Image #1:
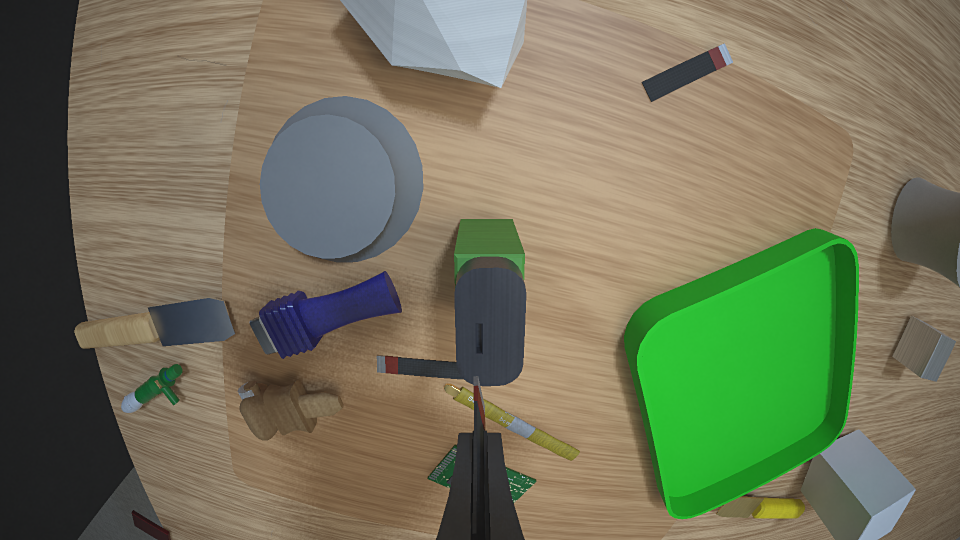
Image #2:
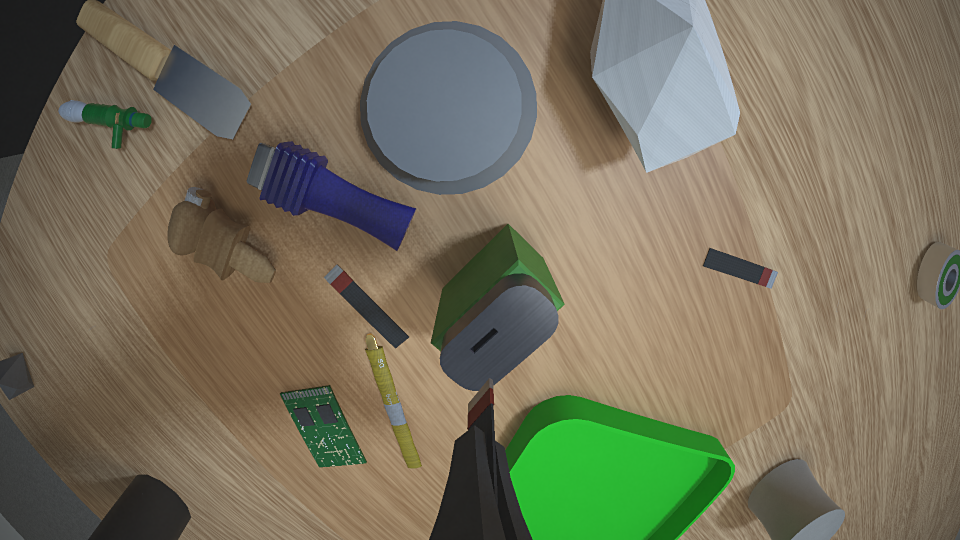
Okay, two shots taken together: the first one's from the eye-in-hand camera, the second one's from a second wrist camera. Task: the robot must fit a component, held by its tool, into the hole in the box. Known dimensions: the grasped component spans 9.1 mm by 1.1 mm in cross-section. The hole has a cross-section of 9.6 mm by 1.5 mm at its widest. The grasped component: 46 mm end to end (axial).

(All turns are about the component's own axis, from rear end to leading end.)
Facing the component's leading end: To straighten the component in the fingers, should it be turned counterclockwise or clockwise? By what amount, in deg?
Counterclockwise, 10°

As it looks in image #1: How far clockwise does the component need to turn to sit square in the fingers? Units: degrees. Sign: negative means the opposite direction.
10

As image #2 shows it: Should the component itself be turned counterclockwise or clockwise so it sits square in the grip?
Clockwise

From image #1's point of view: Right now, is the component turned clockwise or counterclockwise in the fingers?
Counterclockwise
